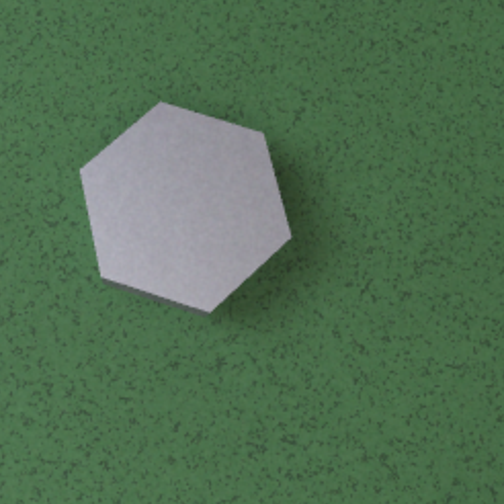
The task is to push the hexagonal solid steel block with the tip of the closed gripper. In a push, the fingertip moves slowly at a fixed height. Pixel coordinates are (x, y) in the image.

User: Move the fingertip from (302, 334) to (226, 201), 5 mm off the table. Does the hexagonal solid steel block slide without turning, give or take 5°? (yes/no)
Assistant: no
